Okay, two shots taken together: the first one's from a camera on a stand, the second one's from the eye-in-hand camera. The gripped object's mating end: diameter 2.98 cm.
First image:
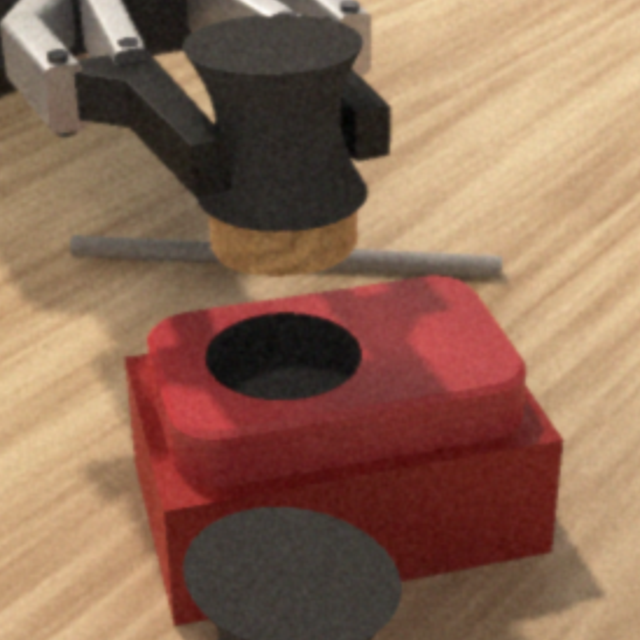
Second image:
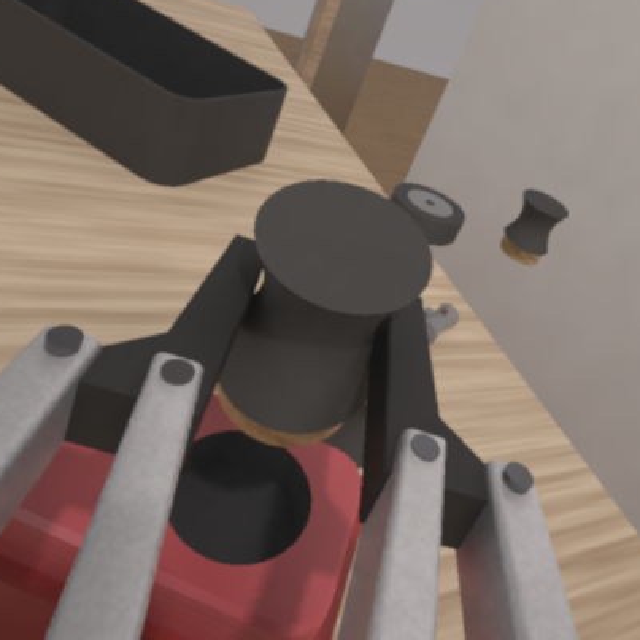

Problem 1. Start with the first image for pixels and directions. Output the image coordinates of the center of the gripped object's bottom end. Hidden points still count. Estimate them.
[285, 246]
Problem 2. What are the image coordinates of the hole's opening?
[283, 354]
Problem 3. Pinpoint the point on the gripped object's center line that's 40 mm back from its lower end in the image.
[273, 56]
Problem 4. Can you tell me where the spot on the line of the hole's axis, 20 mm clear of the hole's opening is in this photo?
[281, 275]
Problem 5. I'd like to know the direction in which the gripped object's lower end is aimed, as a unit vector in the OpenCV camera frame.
[0.05, 0.90, 0.43]
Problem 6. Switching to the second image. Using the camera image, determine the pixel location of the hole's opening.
[240, 491]
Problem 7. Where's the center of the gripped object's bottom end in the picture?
[284, 388]
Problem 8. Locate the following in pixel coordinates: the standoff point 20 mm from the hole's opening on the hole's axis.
[266, 430]
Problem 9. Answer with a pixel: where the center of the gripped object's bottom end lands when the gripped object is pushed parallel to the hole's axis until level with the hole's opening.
[247, 478]
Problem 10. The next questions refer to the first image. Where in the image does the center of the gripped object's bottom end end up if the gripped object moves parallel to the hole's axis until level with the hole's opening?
[288, 363]
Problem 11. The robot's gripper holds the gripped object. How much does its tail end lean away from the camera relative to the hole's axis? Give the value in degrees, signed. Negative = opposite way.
5.2
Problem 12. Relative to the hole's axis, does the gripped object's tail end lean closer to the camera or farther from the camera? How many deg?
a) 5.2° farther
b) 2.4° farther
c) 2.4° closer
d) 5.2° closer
a
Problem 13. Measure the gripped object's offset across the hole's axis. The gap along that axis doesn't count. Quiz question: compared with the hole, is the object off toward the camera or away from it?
Toward it
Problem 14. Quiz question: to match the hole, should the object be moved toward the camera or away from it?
Away from it
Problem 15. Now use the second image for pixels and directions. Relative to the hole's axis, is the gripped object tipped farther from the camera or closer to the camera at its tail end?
Closer
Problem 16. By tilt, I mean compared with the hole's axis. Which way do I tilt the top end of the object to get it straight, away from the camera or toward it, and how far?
Away from the camera, 5.5 degrees
